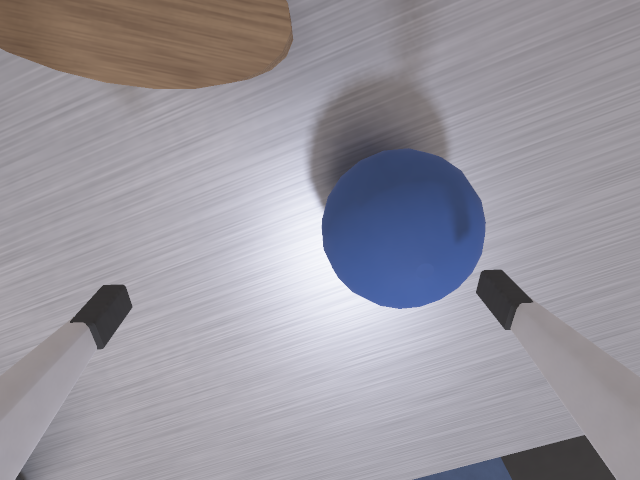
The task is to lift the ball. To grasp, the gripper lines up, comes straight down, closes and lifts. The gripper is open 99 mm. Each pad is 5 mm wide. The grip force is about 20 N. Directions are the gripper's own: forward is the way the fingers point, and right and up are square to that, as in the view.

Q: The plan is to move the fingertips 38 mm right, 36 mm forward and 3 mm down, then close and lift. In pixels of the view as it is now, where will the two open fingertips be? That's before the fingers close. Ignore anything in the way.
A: (276, 242) and (527, 234)

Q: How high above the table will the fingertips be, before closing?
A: 40 mm

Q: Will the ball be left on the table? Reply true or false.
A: false
